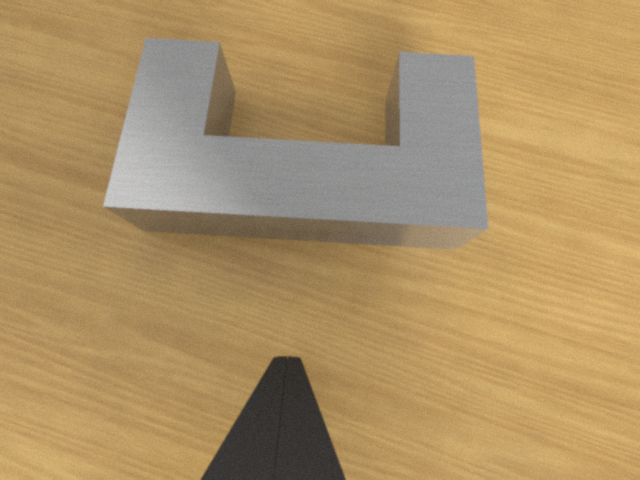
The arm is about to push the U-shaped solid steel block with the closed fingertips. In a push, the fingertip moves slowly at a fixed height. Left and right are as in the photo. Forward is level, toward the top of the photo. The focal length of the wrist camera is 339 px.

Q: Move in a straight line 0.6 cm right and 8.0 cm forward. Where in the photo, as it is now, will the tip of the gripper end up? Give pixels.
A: [305, 157]

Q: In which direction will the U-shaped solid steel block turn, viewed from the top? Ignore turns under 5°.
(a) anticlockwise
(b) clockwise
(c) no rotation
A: c

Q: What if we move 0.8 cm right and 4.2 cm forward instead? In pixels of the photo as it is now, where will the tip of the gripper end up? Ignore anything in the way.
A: [311, 245]

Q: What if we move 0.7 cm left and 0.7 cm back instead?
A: [265, 382]

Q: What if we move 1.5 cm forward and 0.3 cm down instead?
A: [289, 317]
